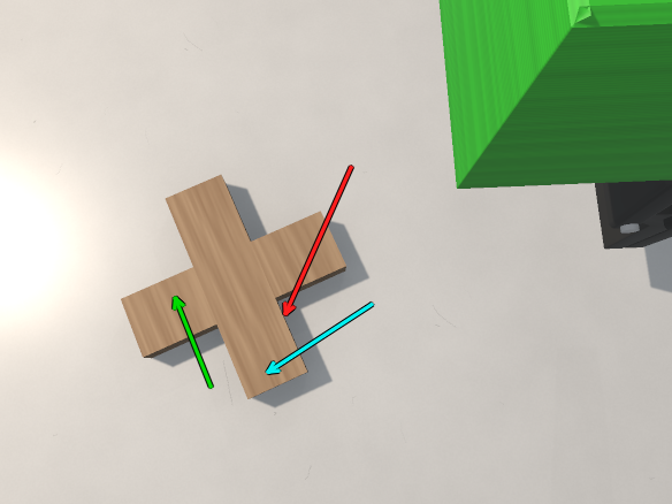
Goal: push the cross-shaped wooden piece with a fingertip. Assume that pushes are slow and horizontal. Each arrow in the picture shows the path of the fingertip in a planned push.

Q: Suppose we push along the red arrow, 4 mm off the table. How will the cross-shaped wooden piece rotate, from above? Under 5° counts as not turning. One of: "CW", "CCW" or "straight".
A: CW

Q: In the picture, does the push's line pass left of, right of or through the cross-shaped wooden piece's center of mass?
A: Right of it

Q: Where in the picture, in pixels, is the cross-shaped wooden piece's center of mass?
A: [236, 284]
